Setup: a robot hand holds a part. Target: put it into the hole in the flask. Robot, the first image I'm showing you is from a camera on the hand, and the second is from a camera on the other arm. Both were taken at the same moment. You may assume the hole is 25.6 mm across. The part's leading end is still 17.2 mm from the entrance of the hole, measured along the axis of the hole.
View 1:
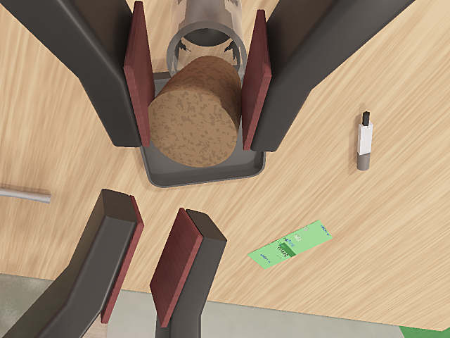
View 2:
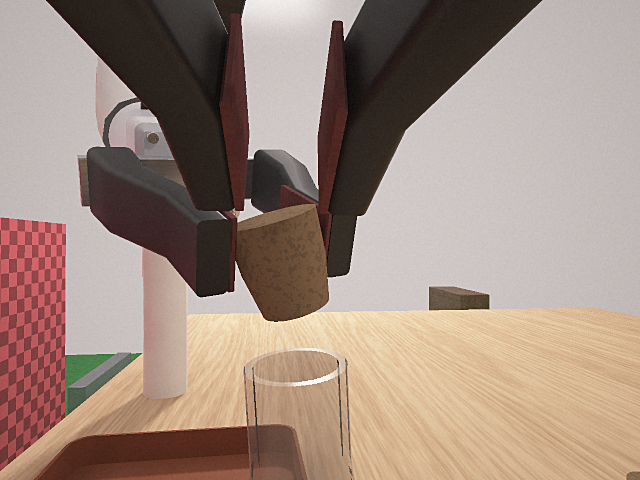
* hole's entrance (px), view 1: (206, 62)
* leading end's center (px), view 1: (212, 84)
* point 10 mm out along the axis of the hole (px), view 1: (207, 75)
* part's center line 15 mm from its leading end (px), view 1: (201, 108)
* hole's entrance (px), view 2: (295, 364)
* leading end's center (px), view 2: (296, 306)
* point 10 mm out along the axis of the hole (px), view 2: (294, 331)
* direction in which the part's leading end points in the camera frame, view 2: [0.26, 0.95, 0.20]
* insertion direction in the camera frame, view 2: [0.05, 0.99, 0.09]
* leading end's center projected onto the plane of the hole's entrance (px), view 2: (299, 362)
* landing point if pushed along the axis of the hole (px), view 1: (211, 59)
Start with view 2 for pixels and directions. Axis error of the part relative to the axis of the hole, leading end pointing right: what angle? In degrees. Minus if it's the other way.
+13
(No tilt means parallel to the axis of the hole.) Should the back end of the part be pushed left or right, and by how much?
Right, 13°
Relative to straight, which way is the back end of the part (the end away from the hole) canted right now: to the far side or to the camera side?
Camera side
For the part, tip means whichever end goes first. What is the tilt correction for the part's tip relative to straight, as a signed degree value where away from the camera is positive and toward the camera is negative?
-6°
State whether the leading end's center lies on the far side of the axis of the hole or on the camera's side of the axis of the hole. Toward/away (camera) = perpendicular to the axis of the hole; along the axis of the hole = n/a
far side
